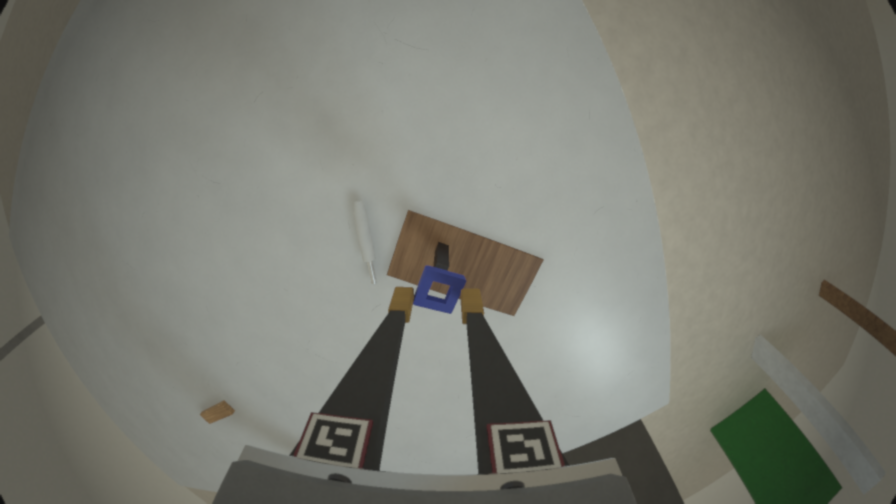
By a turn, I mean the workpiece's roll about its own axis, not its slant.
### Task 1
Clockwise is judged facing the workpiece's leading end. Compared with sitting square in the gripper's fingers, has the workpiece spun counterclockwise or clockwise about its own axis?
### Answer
counterclockwise
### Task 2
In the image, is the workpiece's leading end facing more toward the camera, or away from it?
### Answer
away
